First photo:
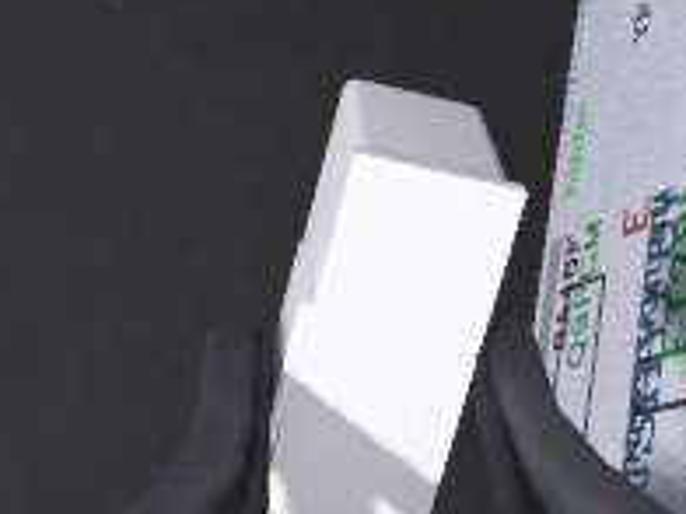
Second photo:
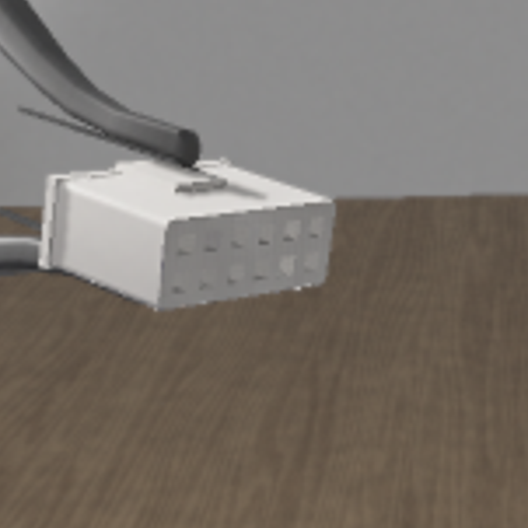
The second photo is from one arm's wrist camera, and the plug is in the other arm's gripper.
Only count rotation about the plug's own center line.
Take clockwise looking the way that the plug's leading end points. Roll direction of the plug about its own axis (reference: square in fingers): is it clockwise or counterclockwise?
Clockwise

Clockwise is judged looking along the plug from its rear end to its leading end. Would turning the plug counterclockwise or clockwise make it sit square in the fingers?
Counterclockwise

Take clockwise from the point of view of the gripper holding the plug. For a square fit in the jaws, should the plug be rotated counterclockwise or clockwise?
Counterclockwise

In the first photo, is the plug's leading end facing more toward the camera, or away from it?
Away

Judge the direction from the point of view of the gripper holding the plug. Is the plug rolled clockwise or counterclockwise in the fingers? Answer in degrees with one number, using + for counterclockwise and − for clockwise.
-15
